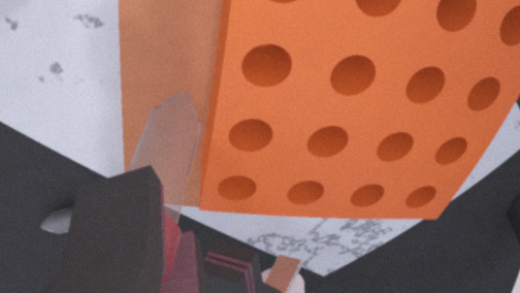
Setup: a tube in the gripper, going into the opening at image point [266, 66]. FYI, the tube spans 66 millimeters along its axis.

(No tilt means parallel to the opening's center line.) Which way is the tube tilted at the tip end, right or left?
Right

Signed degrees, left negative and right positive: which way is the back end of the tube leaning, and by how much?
-8°

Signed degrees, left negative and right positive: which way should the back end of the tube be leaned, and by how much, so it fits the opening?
+8°

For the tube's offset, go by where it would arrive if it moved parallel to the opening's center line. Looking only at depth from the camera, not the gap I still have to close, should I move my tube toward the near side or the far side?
Toward the near side.

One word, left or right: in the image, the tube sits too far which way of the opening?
left

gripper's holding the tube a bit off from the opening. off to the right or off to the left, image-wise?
to the left
